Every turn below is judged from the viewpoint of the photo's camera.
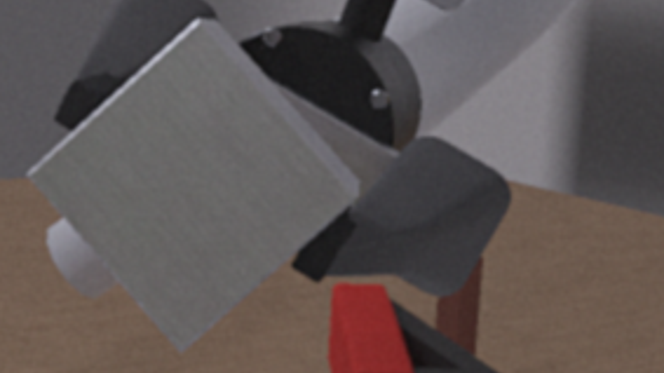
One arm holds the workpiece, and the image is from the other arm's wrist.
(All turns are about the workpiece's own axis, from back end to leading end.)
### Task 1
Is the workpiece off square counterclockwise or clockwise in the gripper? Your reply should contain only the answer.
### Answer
Clockwise
